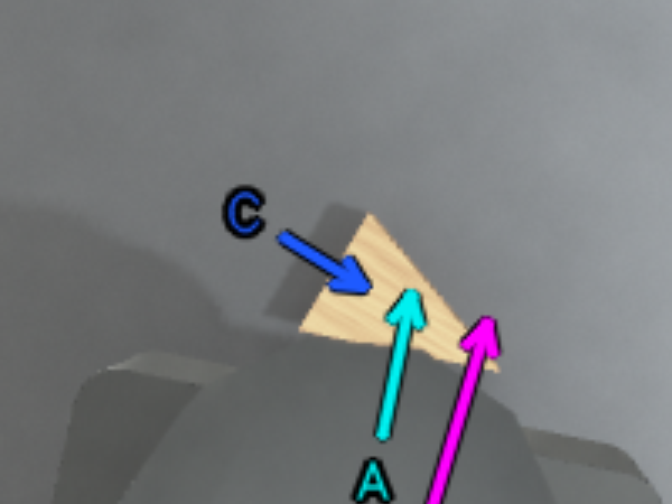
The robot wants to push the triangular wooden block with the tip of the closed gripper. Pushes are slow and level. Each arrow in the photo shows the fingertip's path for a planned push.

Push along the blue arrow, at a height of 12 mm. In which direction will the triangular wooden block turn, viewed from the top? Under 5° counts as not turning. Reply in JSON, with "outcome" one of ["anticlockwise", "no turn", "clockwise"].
{"outcome": "no turn"}
